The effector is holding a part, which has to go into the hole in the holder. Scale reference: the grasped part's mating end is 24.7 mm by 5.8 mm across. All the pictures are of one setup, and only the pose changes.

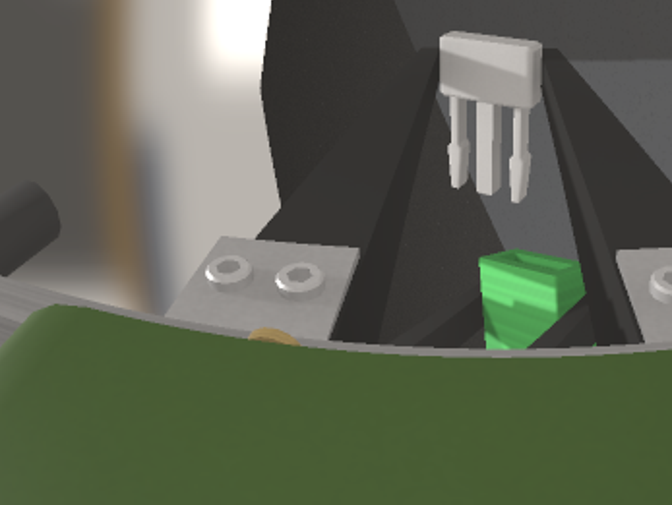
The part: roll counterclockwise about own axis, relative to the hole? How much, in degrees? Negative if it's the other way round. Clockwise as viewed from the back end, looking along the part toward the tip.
+27
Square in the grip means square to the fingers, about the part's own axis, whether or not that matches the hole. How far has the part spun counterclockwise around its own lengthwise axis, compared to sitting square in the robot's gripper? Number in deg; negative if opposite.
-26
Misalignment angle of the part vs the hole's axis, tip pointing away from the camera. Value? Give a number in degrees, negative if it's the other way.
+21
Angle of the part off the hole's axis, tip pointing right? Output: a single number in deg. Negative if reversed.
-5
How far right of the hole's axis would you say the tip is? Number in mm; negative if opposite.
-11.6
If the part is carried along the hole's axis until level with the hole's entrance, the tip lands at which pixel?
(492, 251)

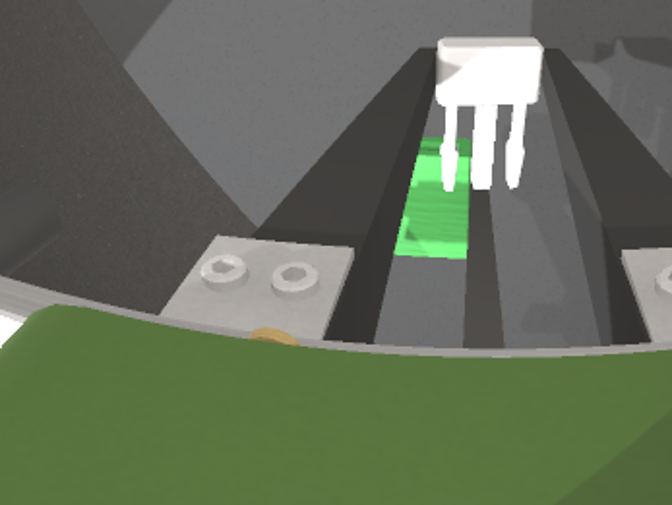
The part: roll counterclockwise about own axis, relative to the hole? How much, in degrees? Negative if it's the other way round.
+12
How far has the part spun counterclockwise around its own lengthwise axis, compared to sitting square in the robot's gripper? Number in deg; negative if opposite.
+12
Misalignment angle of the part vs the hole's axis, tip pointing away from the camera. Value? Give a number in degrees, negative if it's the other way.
+4
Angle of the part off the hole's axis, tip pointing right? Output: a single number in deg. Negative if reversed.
-2
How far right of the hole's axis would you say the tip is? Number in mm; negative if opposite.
+18.6
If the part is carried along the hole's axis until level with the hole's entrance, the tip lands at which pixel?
(480, 186)

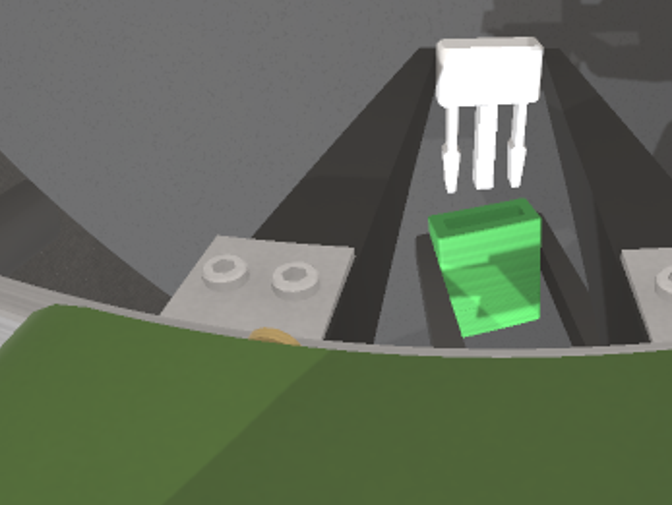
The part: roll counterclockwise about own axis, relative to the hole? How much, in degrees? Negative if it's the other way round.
-6
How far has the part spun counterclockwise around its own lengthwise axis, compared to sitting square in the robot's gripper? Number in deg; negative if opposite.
+13
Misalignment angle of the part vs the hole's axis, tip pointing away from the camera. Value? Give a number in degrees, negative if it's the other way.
+6
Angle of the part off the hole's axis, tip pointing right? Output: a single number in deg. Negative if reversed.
-5
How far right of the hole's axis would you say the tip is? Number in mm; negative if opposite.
-0.1
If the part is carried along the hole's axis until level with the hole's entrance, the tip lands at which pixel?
(483, 217)

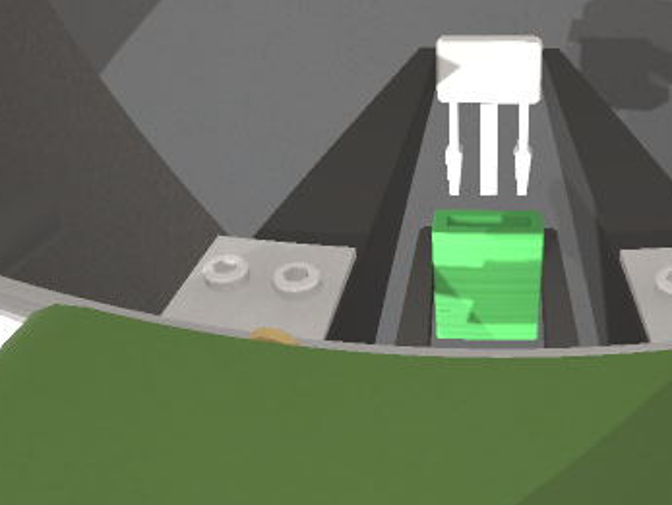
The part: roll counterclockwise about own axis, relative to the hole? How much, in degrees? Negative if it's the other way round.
0
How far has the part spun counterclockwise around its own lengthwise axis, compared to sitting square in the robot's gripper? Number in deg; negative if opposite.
0
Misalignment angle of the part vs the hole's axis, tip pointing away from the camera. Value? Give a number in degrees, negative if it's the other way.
0
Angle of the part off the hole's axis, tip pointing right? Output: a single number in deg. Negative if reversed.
0
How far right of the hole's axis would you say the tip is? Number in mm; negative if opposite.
0.0
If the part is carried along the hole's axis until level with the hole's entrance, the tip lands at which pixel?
(488, 221)

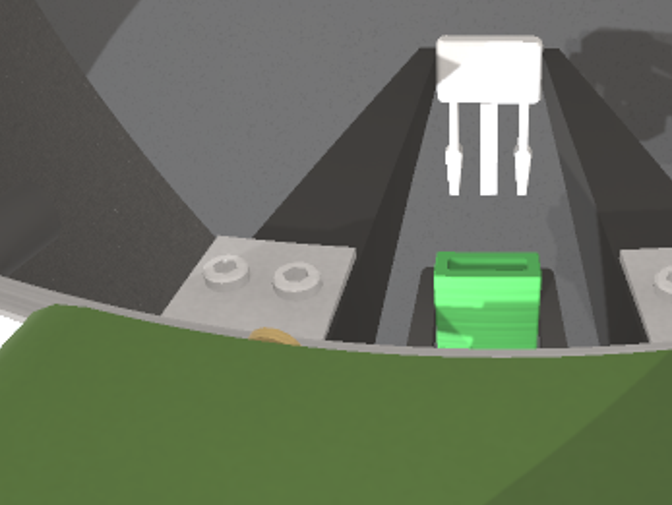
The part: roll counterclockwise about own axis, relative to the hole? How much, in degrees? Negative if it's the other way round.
0
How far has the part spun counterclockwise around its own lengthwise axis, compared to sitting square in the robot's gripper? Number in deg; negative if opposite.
0
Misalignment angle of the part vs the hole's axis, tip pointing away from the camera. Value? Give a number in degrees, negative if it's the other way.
0
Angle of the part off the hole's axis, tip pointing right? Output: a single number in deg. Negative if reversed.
0
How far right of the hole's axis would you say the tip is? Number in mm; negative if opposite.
0.0
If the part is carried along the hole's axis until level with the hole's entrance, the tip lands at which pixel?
(487, 264)
